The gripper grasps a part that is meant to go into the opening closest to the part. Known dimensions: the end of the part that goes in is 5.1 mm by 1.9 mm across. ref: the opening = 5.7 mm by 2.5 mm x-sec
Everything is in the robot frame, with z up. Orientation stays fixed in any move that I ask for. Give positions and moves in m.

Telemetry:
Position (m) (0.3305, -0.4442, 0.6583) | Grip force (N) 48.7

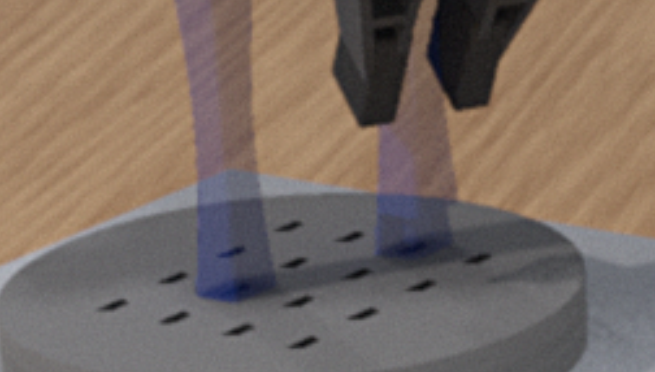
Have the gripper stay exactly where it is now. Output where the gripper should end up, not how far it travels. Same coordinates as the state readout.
(0.3305, -0.4442, 0.6583)
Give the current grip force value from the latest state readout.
48.7 N
